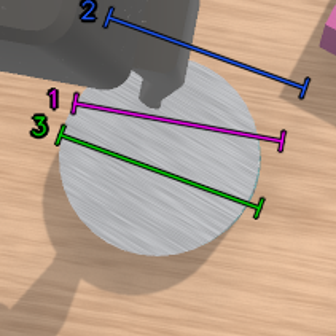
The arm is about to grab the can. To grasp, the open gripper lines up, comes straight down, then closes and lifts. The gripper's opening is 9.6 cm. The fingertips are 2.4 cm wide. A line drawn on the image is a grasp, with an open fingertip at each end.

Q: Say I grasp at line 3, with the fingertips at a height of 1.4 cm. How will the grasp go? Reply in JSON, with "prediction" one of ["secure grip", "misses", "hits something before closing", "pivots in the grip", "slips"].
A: {"prediction": "secure grip"}
